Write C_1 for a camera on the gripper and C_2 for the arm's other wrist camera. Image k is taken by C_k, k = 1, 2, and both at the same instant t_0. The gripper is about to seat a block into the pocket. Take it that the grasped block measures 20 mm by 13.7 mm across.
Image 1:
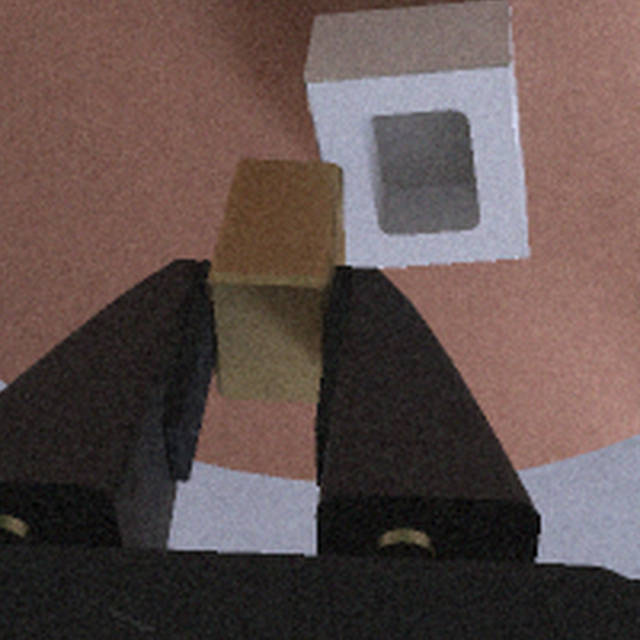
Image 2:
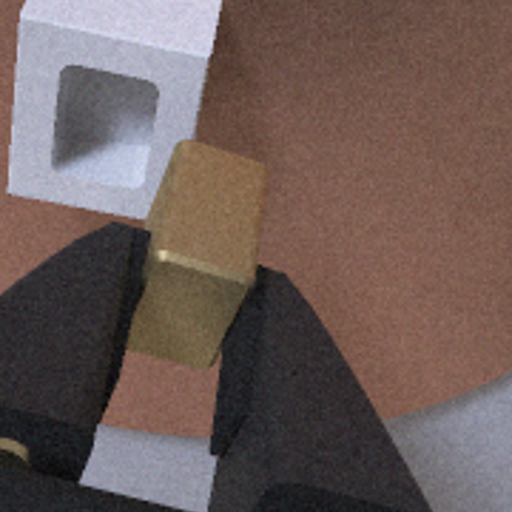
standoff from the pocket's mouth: 9.2 mm
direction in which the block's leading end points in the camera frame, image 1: [0.01, -0.61, 0.79]
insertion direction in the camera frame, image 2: [0.02, -0.64, 0.77]
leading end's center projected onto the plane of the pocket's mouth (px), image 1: (300, 176)
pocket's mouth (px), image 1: (422, 175)
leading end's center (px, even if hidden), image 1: (292, 219)
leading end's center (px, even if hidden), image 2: (205, 196)
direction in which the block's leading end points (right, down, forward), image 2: [0.03, -0.67, 0.74]
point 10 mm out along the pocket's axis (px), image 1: (419, 222)
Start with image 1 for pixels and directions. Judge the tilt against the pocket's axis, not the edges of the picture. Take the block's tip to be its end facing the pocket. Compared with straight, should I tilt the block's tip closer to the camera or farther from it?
Closer to the camera.
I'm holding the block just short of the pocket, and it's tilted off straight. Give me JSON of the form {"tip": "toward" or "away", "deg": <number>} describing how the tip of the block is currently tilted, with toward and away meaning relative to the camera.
{"tip": "away", "deg": 2}
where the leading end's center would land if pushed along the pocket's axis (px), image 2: (211, 158)
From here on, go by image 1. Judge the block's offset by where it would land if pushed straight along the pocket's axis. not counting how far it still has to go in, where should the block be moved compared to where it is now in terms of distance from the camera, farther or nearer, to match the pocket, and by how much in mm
nearer, 2.7 mm
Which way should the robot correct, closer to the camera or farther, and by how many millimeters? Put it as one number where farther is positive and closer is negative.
-2.7 mm
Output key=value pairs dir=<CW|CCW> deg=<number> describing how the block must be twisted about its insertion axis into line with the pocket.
dir=CCW deg=9
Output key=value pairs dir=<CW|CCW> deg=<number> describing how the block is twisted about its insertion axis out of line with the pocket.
dir=CW deg=9
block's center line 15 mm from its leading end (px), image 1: (278, 295)
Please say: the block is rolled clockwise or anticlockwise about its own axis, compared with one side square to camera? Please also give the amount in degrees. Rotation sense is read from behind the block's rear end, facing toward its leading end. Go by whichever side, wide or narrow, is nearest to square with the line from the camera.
anticlockwise, 10 degrees
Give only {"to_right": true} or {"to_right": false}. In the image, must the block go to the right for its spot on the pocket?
{"to_right": true}
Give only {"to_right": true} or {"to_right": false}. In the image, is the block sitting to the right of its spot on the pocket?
{"to_right": false}
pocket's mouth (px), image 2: (103, 129)
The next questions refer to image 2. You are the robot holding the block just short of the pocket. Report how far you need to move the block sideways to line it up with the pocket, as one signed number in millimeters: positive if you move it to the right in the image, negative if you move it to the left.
-16.6 mm
